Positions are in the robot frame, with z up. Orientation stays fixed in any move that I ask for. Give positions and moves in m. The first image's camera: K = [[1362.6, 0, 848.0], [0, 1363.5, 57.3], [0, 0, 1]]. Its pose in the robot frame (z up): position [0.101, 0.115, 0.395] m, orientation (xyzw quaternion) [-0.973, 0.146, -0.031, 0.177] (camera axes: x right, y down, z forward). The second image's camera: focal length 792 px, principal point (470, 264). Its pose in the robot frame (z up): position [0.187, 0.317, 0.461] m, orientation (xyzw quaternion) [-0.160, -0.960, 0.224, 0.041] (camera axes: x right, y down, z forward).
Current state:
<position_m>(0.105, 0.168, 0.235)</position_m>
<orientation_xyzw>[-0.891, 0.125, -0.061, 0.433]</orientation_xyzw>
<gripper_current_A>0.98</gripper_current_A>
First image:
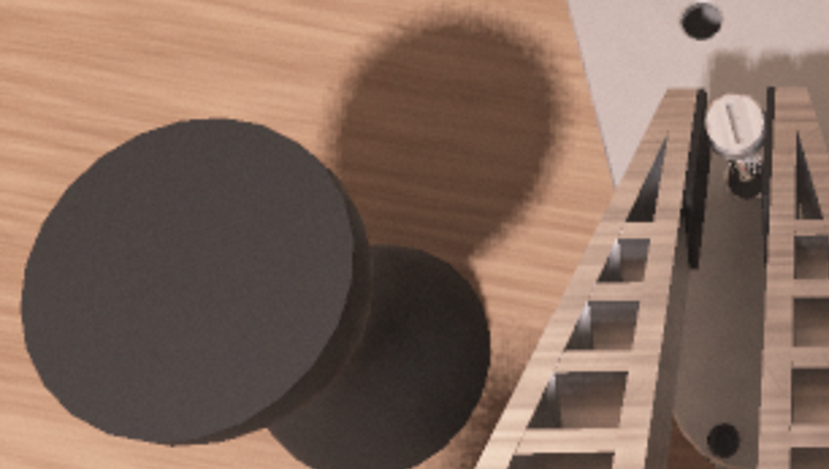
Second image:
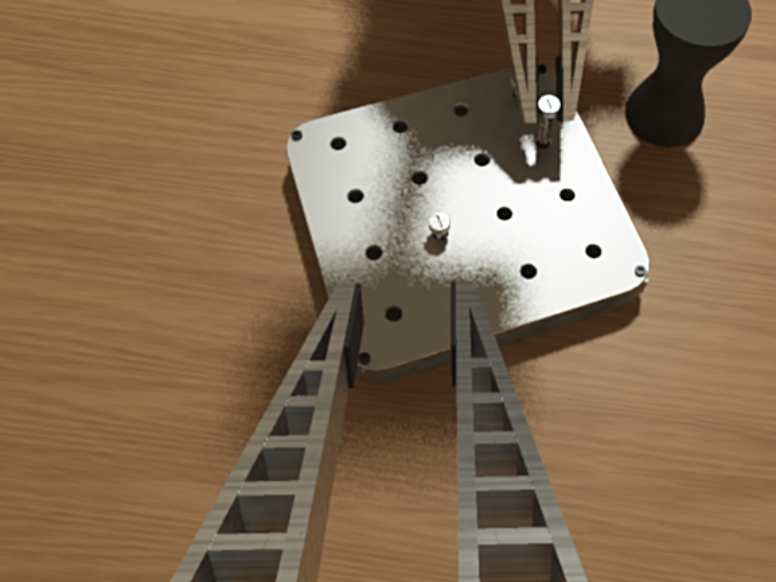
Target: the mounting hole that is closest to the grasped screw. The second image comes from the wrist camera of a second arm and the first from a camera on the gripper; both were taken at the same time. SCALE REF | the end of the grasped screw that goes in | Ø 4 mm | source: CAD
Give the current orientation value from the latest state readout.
[-0.891, 0.125, -0.061, 0.433]
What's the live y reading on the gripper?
0.168
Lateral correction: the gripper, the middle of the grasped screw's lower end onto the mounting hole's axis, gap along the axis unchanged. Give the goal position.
(0.105, 0.167, 0.235)
